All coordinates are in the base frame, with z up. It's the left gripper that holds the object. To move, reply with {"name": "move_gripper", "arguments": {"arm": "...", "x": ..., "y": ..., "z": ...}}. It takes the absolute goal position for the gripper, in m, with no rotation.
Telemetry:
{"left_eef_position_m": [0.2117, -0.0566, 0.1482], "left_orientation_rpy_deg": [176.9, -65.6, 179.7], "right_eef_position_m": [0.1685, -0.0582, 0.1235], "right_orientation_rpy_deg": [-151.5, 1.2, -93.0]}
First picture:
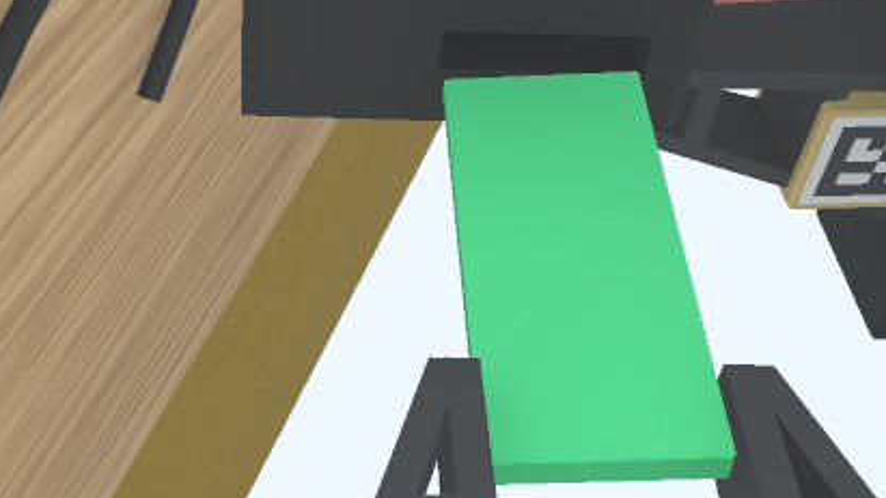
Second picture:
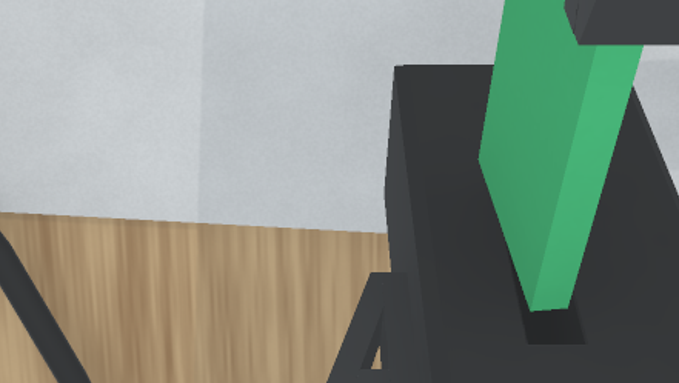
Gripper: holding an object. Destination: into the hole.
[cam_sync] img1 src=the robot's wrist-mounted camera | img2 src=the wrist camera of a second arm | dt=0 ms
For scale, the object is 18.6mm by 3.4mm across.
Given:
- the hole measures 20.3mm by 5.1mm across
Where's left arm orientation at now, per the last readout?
[176.9, -65.6, 179.7]
